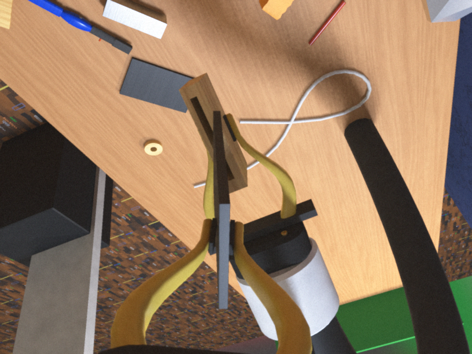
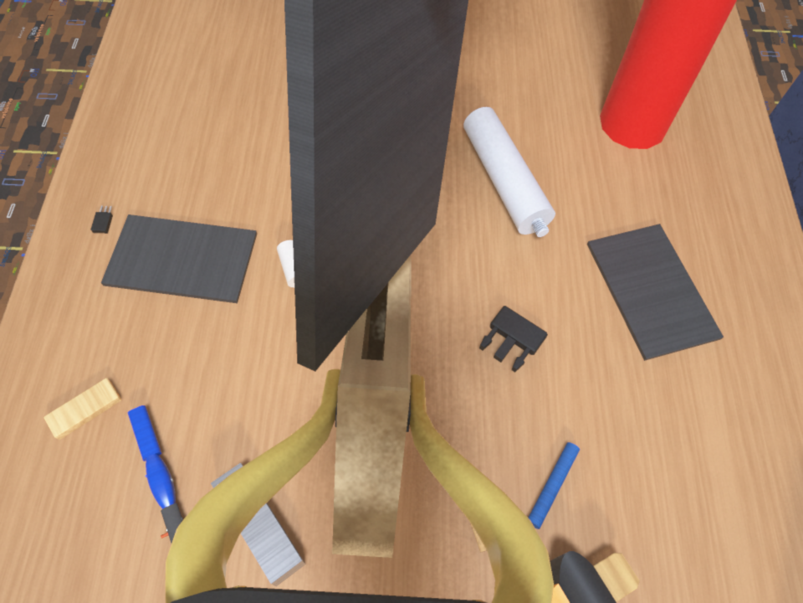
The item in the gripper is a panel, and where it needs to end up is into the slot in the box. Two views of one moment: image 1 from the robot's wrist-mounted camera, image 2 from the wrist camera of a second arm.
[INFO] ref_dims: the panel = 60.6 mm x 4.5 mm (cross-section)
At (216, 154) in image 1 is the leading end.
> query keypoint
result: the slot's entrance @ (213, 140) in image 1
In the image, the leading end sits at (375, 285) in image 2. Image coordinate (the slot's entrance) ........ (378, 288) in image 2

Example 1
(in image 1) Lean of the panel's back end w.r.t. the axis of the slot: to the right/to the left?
right
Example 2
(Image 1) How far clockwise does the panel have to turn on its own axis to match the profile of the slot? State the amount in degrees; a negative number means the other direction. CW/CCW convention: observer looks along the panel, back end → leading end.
-25
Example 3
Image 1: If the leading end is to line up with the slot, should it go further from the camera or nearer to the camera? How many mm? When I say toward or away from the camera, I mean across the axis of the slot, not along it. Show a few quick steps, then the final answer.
Image 1: leading end at (216, 154), slot at (213, 140)
Image 2: leading end at (375, 285), slot at (378, 288)
Let g be the gap along the axis, d the offset away from image 1's camera, and s the offset to the right in image 1
s ≈ 4.5 mm
In image 1 it looks 8.2 mm out along the axis: 0.27 g + 0.96 d - 0.03 s = 8.2
In image 2 it looks 0.7 mm out along the axis: 0.86 g - 0.4 d - 0.31 s = 0.7
Solving: g = 5.7 mm, d = 7.1 mm
=> 7.1 mm nearer
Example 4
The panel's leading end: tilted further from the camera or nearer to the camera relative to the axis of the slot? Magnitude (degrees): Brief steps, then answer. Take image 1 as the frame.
Leading end at (216, 154)
50 mm back along its center line: (219, 196)
If it were straight, that would be at (210, 182)
The difference has a component of 12.9 px further from the camera
At about 1.71 px/mm, that's 12.9 / 1.71 = 7.5 mm
Its back end leans asin(7.5 / 50) = 9° that way, so its leading end points nearer to the camera
=> 9° nearer
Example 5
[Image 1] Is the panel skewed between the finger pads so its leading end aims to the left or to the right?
left
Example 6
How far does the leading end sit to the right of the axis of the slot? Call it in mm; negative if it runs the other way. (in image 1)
4.5
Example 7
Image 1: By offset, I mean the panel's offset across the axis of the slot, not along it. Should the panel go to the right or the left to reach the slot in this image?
The left
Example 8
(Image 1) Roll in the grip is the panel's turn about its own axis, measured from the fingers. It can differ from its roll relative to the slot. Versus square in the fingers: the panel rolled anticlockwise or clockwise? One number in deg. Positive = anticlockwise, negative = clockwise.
4
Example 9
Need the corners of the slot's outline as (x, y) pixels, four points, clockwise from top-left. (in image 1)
(189, 99), (196, 96), (234, 178), (228, 181)
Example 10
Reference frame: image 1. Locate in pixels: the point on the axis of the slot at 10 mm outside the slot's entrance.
(211, 144)
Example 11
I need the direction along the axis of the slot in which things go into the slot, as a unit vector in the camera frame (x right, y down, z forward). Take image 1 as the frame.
[0.02, -0.35, 0.94]
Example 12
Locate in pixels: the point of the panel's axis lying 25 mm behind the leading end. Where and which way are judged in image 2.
(382, 197)
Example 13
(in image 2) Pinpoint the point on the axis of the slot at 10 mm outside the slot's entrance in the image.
(381, 253)
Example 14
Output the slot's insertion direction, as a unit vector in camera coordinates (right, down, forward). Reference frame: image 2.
[-0.08, 0.85, 0.52]
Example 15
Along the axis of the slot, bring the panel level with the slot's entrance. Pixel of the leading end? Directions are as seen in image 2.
(373, 305)
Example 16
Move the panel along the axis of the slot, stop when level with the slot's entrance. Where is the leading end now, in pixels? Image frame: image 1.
(217, 151)
